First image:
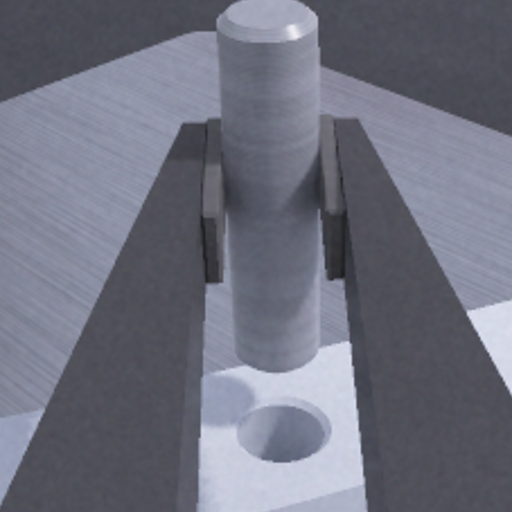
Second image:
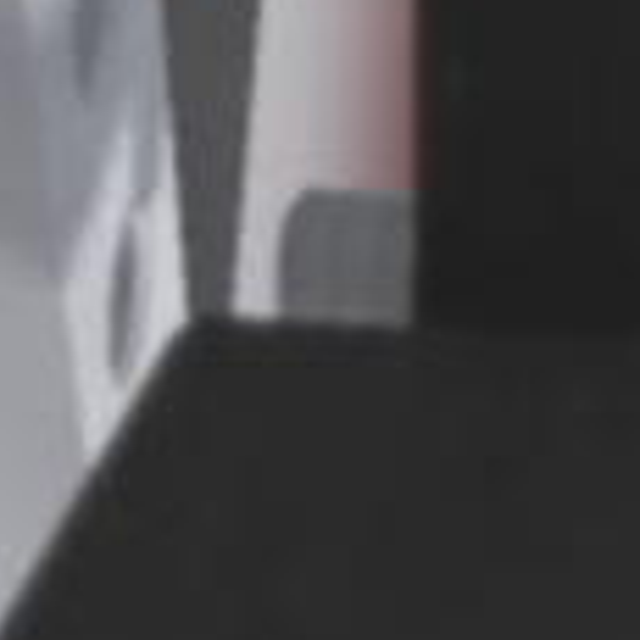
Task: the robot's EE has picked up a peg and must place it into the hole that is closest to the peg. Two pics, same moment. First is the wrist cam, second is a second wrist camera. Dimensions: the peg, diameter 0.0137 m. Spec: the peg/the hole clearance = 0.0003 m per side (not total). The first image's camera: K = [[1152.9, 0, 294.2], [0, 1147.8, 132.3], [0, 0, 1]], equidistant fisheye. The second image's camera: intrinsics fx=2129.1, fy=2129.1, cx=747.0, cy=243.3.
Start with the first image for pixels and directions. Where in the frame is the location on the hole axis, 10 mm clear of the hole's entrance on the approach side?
(282, 381)

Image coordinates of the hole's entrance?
(280, 428)

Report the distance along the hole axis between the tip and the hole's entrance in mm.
11.8 mm

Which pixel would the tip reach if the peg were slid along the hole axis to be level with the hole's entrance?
(275, 406)

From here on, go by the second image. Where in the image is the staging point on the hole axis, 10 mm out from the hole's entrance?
(255, 300)

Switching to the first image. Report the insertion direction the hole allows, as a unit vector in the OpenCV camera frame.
[-0.04, 0.89, 0.45]

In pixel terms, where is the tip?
(276, 350)

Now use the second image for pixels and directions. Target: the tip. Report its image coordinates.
(287, 266)

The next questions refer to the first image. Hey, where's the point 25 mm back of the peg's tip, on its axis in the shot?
(273, 223)

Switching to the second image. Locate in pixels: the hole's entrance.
(131, 289)

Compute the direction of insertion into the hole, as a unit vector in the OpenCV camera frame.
[-0.99, -0.09, -0.09]

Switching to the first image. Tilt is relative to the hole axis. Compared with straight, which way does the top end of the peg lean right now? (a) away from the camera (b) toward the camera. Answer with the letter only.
b

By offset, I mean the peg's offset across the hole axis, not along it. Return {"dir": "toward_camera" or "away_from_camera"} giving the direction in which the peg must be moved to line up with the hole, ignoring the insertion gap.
{"dir": "toward_camera"}

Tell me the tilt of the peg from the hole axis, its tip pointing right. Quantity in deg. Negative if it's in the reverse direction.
3

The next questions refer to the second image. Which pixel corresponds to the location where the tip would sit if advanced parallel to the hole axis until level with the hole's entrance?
(145, 254)

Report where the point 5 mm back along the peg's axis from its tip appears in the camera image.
(347, 270)

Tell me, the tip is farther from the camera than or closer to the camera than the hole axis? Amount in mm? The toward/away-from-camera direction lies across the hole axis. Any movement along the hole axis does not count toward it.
4.7 mm farther

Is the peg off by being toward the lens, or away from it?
Away from the lens, 4.7 mm.
